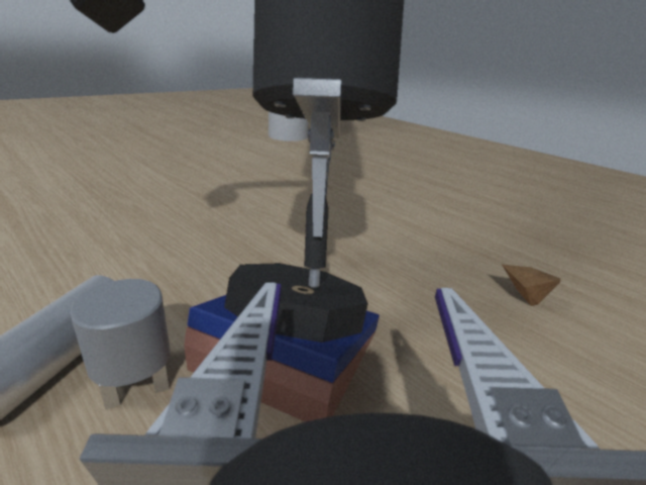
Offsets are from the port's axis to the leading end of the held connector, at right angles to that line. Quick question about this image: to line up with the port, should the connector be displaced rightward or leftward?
It should be displaced leftward.

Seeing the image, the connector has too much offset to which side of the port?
The right

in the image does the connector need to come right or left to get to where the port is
left

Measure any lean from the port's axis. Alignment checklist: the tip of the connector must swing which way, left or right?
left

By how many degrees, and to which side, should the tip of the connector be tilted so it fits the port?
8.6° to the left
